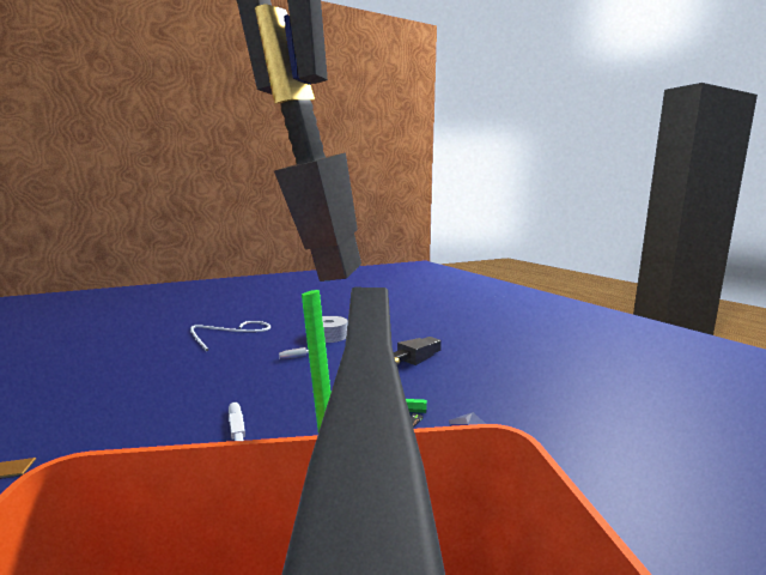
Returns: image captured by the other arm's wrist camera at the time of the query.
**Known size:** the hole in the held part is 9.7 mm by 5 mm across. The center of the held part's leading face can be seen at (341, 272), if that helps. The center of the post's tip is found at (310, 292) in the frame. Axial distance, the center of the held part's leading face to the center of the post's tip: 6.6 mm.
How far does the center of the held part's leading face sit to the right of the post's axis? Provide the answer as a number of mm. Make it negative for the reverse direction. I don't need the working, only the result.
12.5

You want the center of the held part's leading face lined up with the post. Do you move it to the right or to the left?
Left

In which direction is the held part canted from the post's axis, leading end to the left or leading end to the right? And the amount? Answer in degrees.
9.1 deg right

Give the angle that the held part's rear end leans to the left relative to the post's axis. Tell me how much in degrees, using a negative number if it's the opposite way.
9.1

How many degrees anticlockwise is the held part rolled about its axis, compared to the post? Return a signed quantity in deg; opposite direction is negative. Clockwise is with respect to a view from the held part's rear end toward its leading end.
4.2

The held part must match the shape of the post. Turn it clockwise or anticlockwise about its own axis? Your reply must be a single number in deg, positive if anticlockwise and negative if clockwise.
-4.2

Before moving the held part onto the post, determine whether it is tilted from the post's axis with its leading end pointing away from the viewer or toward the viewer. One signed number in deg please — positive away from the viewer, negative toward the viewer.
7.7

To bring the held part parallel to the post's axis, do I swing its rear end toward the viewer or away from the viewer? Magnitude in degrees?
7.7 deg away

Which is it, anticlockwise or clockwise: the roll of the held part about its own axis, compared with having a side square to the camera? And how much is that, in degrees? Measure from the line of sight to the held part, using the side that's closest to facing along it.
27.8 deg clockwise
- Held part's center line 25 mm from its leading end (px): (324, 209)
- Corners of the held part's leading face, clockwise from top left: (318, 282), (336, 267), (362, 263), (346, 279)
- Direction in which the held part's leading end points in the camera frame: [0.22, 0.92, 0.33]
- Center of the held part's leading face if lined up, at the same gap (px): (308, 275)
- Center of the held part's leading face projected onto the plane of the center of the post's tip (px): (342, 289)
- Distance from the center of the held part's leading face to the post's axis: 12.6 mm
